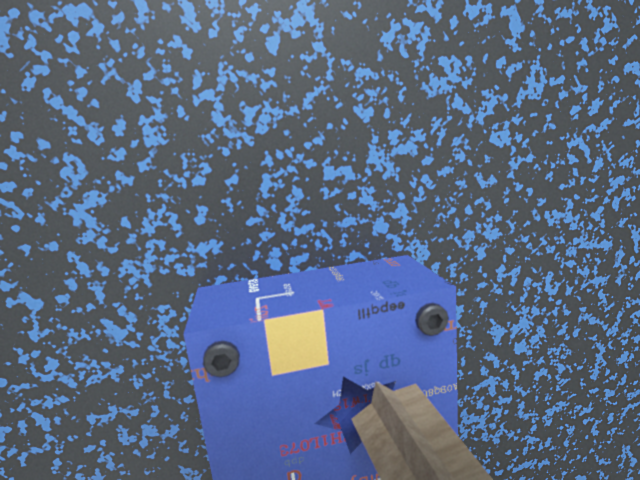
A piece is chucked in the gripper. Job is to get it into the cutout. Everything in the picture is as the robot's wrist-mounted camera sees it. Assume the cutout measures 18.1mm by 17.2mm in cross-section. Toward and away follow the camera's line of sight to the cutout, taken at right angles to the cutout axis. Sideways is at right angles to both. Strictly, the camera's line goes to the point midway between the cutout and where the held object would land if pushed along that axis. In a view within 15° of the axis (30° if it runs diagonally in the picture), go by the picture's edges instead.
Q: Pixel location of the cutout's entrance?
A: [361, 413]
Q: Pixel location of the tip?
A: [387, 409]
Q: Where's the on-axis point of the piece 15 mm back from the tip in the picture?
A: [426, 470]
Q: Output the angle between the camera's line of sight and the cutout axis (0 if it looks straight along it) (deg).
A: 40 degrees
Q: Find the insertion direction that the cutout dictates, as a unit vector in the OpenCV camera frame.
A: [-0.20, -0.22, 0.95]
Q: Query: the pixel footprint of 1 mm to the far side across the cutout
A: 4.2
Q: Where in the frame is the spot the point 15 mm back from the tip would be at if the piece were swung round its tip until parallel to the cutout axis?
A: [420, 468]
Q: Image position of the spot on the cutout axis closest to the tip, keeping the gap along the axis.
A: [362, 415]
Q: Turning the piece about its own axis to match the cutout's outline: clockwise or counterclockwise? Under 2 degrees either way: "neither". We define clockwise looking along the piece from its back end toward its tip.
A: neither
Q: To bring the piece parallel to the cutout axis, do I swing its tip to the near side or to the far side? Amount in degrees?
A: far side, 4 degrees
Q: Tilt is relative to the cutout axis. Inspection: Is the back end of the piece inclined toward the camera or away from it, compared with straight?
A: The back end is inclined 4° away from the camera.
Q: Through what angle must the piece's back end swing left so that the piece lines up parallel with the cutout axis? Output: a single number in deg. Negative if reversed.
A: 3
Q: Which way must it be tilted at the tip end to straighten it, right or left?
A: right
